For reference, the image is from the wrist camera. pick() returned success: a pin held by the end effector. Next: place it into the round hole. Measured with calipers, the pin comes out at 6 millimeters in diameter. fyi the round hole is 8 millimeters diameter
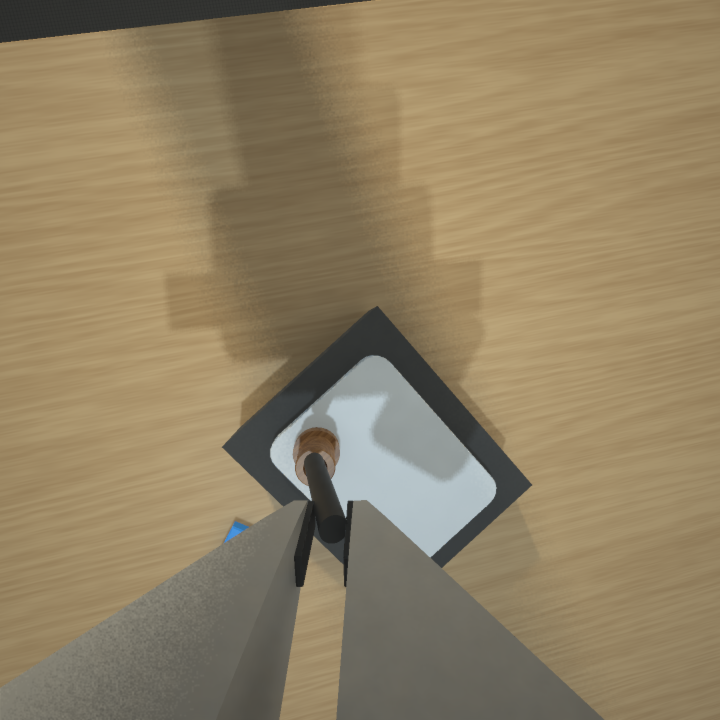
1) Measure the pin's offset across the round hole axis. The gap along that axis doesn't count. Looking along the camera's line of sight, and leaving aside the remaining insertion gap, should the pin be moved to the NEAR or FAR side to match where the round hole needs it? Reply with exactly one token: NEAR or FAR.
FAR
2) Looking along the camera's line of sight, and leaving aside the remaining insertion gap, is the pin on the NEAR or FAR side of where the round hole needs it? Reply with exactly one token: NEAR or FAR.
NEAR
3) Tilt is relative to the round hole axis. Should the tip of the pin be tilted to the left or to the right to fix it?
The tip should be tilted to the right.
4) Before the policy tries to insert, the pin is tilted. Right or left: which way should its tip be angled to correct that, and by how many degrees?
Right, 8 degrees
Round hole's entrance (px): (315, 468)
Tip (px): (313, 462)
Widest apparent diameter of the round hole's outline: 24 px
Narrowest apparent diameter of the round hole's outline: 23 px
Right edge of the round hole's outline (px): (327, 468)
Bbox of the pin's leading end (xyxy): [303, 452, 323, 471]
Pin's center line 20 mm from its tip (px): (322, 492)
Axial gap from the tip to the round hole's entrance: 7 mm
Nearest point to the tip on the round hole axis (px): (314, 477)
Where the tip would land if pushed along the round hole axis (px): (314, 453)
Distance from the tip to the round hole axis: 5 mm
